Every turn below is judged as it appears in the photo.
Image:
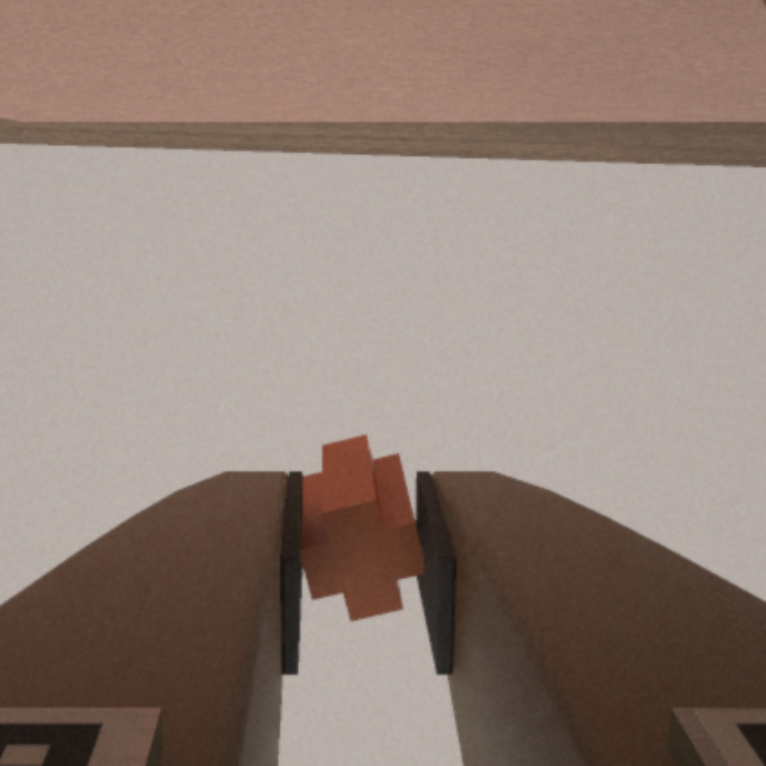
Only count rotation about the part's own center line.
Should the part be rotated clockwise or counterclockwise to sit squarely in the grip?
clockwise
